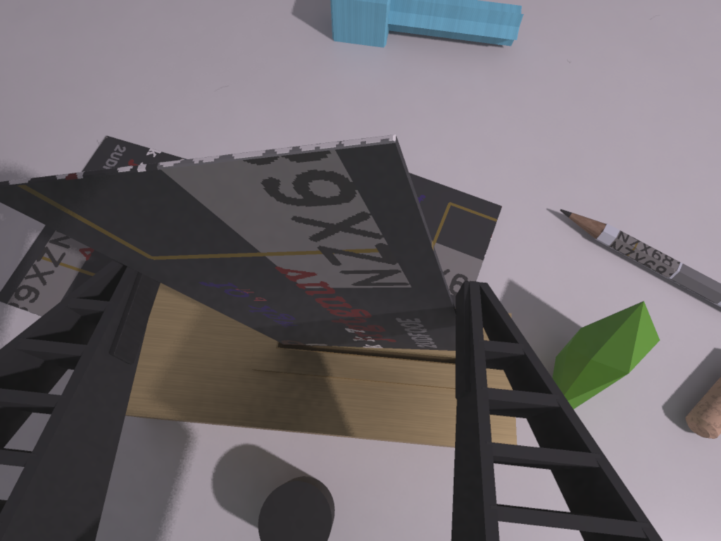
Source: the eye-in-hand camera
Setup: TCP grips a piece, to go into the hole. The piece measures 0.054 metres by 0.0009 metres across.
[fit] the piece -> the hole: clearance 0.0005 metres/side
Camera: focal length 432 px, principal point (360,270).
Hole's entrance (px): (369,352)
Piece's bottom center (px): (370,346)
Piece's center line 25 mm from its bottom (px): (340,322)
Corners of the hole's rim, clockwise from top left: (280,341), (459,357), (459,364), (279,347)
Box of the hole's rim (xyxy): [279, 341, 459, 364]
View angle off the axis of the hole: 11 degrees
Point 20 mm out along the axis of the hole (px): (371,337)
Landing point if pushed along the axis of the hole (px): (369,352)
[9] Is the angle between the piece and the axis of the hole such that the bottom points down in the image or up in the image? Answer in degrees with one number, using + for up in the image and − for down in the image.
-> -1
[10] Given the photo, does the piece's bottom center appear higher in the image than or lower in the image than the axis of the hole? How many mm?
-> 0.2 mm higher
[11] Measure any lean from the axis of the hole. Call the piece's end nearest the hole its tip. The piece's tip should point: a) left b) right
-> a
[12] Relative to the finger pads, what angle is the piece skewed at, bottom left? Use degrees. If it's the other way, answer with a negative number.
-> -18
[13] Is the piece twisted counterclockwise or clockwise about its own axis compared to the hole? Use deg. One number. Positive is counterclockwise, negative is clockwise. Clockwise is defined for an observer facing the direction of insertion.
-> -1
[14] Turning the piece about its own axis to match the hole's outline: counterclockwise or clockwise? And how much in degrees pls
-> 1 degree counterclockwise
